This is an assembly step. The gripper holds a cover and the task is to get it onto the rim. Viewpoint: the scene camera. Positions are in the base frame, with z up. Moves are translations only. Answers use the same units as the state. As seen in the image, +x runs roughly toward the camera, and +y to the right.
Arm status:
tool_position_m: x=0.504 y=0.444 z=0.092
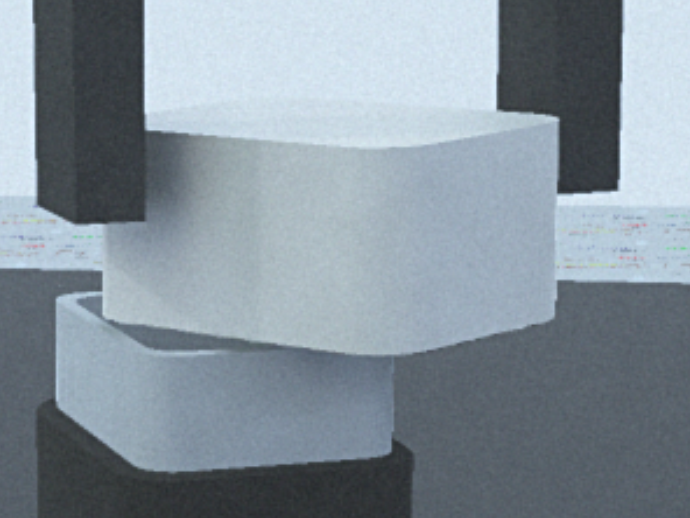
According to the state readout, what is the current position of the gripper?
x=0.504 y=0.444 z=0.092

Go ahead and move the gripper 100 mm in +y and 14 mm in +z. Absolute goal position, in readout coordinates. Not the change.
x=0.504 y=0.544 z=0.106
